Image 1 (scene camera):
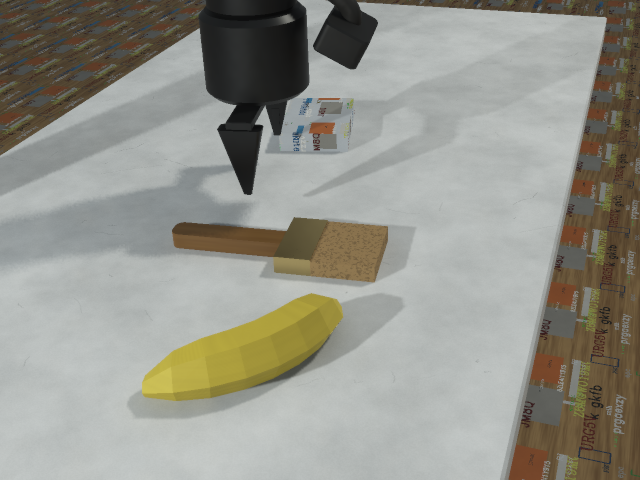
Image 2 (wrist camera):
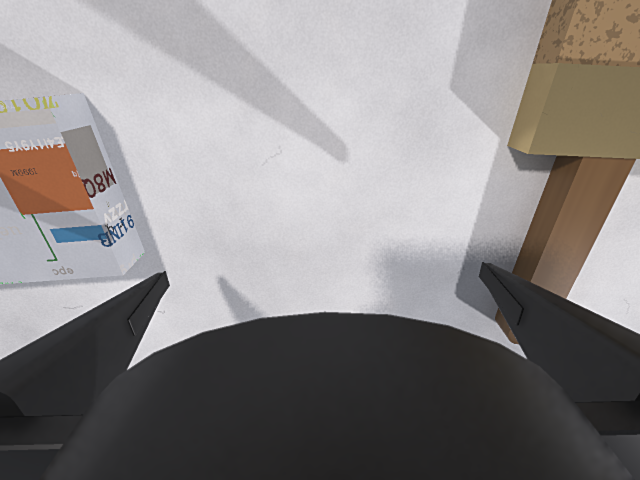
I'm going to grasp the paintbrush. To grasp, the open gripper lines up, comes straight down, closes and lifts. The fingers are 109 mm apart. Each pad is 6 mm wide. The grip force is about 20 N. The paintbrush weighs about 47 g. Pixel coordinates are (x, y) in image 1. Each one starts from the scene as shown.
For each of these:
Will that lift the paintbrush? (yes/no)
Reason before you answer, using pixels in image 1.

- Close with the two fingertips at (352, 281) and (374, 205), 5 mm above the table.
Way in: clear.
The fingers overlap it by 7 mm from their tips.
Width at the pads: 57 mm
Once gripped, the pads press on it about 5° from head-on.
Weight: about 47 g
Center of mass: (297, 245), 47 mm horizontally from the middle of where it's gripped
The pads can hold that.
Answer: yes

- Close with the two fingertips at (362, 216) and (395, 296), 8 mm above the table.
Way in: clear.
The fingers overlap it by 4 mm from their tips.
They meet a corner or a slope.
That's too steep for friction to hold.
Answer: no

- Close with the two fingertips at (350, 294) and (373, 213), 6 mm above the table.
Way in: clear.
The fingers overlap it by 6 mm from their tips.
Width at the pads: 56 mm
Once gripped, the pads press on it head-on.
Weight: about 47 g
Center of mass: (297, 245), 48 mm horizontally from the middle of where it's gripped
The pads can hold that.
Answer: yes
